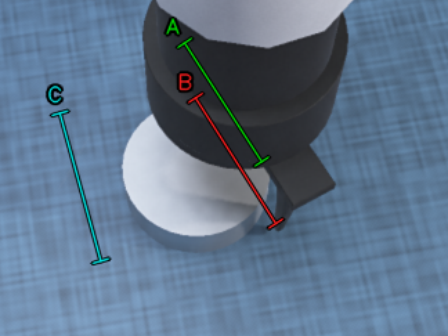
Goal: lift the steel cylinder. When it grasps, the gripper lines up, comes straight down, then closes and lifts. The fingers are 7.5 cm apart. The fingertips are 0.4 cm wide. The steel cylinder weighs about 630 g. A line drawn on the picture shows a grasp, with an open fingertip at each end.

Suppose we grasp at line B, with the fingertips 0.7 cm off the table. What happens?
It slips out of the fingers as they lift.
